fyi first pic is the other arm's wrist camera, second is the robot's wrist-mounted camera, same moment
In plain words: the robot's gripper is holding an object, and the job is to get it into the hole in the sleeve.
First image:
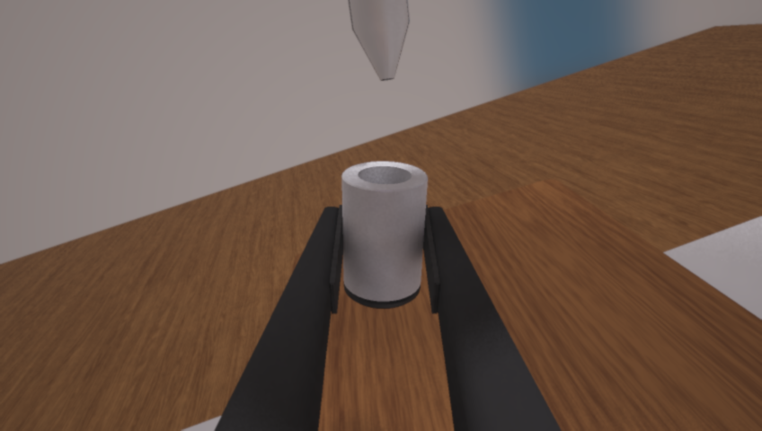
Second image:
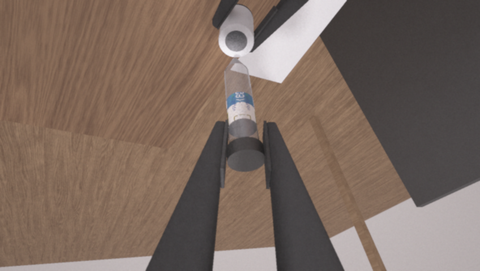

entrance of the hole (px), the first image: (384, 174)
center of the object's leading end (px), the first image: (387, 79)
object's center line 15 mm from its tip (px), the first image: (380, 25)
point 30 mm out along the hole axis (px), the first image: (387, 79)
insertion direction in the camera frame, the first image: [-0.02, 0.91, 0.42]
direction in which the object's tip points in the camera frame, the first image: [0.13, 0.91, 0.39]
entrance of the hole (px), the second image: (236, 41)
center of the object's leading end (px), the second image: (234, 60)
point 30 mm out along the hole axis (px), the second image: (234, 60)
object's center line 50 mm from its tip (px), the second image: (240, 110)
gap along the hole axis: 30.0 mm
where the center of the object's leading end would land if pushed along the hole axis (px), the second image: (236, 41)
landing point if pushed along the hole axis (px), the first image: (384, 174)

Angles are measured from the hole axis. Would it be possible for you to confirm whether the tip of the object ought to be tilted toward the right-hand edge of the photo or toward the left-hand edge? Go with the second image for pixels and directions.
It ought to be tilted toward the right-hand edge.

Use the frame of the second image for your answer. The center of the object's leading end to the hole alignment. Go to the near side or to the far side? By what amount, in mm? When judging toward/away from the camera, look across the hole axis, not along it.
far side, 0.1 mm

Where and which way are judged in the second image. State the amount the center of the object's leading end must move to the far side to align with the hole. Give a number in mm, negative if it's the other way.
0.1

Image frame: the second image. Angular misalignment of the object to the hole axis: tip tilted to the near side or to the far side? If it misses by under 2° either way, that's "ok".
near side

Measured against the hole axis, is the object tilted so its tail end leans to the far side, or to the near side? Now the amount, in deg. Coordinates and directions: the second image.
far side, 6°

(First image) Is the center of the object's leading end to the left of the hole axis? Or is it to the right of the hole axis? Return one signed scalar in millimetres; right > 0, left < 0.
0.0
